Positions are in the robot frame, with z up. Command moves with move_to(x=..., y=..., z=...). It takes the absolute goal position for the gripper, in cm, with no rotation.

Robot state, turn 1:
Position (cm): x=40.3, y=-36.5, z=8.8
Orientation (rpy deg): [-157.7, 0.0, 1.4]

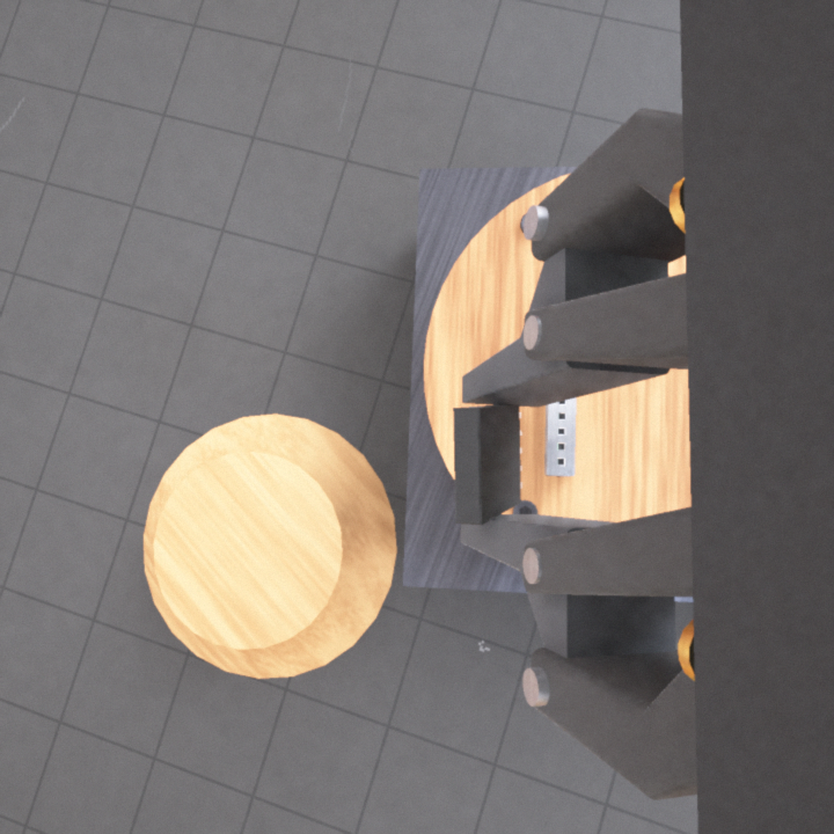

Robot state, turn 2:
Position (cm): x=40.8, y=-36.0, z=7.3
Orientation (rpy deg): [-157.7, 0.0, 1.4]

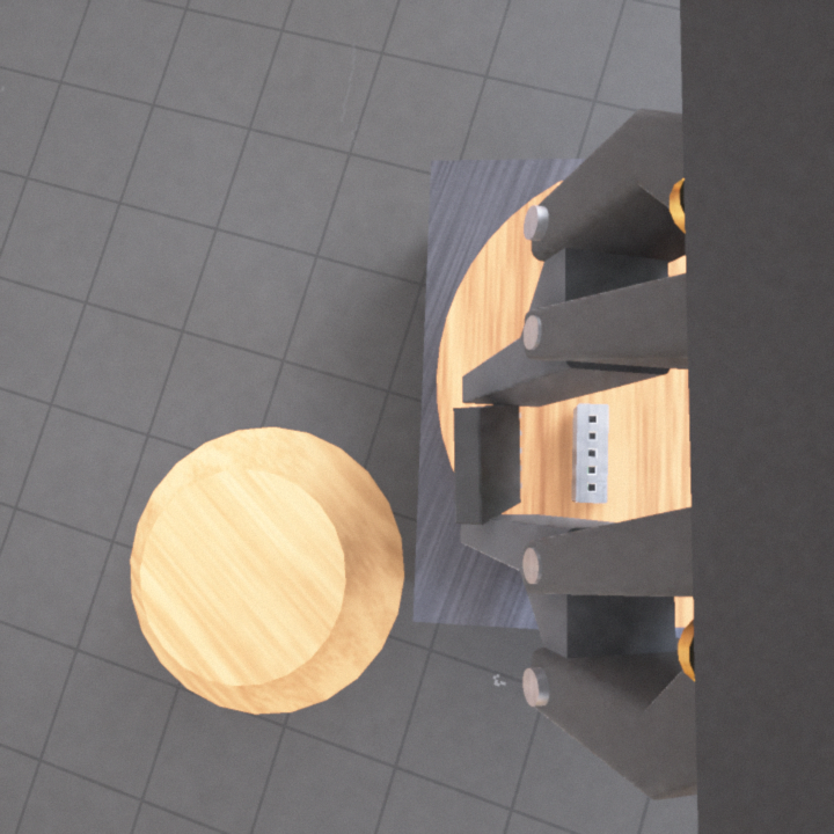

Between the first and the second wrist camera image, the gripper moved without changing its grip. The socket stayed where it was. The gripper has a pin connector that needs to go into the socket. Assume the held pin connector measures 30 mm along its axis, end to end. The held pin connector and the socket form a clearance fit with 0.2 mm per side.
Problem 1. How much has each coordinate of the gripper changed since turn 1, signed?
x=0.5, y=0.5, z=-1.5
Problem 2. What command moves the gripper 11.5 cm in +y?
move_to(x=40.8, y=-24.5, z=7.3)
